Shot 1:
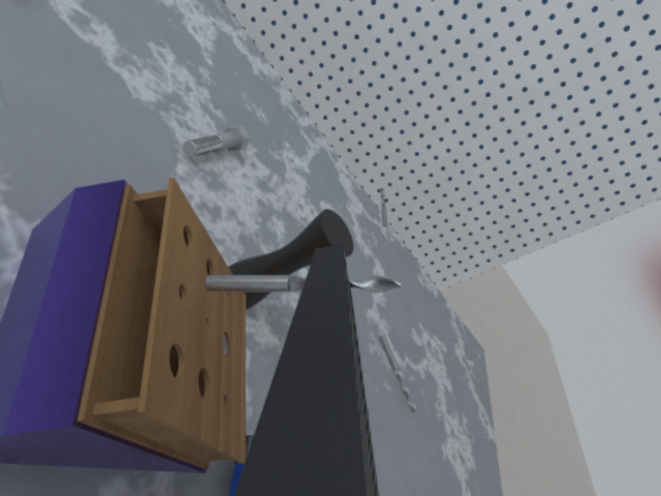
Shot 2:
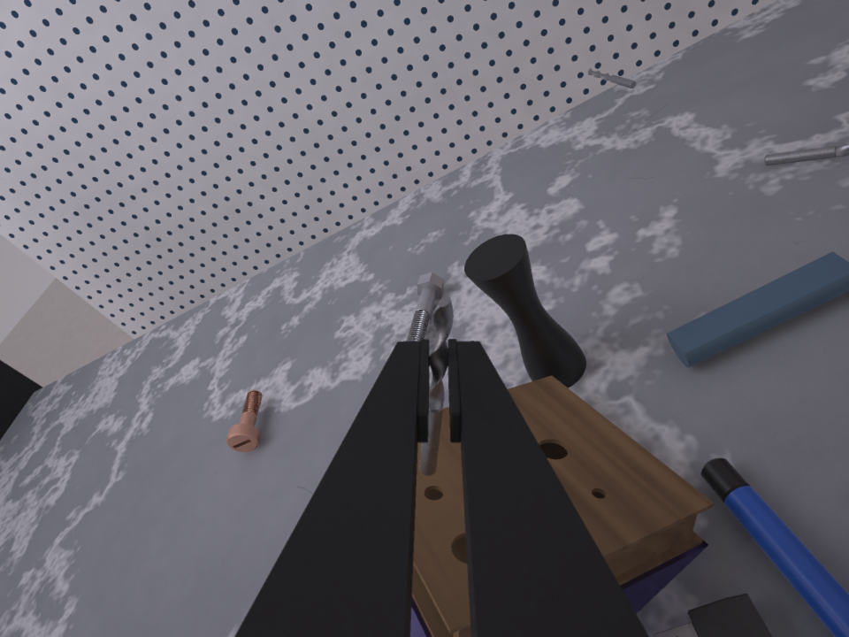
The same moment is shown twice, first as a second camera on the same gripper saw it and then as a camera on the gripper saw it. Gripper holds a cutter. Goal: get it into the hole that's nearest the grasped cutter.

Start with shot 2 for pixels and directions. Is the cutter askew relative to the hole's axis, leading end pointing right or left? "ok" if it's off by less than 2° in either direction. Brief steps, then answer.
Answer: Leading end at (427, 469)
50 mm back along its center line: (439, 346)
If it were straight, that would be at (424, 330)
The difference has a component of 14.4 px right
At about 3.74 px/mm, that's 14.4 / 3.74 = 3.9 mm
Its back end leans asin(3.9 / 50) = 4° that way, so its leading end points left
Final answer: left
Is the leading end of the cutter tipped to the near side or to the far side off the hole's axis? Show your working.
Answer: If it were straight, the cutter would be seen about 47° from end-on
It's seen about 38° from end-on
Its back end leans 47 - 38 = 9° to the near side, so its leading end points to the far side
Final answer: far side
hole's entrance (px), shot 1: (182, 293)
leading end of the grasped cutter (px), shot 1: (207, 283)
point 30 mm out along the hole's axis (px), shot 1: (269, 279)
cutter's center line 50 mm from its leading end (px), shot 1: (355, 283)
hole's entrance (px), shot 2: (433, 492)
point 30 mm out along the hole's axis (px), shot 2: (432, 417)
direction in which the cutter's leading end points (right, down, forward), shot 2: [-0.06, 0.81, 0.59]
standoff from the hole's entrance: 8.9 mm
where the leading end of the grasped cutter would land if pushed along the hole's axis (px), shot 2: (428, 490)
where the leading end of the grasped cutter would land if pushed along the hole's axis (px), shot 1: (181, 287)
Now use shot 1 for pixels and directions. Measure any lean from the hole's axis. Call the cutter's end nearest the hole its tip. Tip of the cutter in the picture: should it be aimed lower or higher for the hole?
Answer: lower
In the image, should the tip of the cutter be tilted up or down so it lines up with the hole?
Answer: down
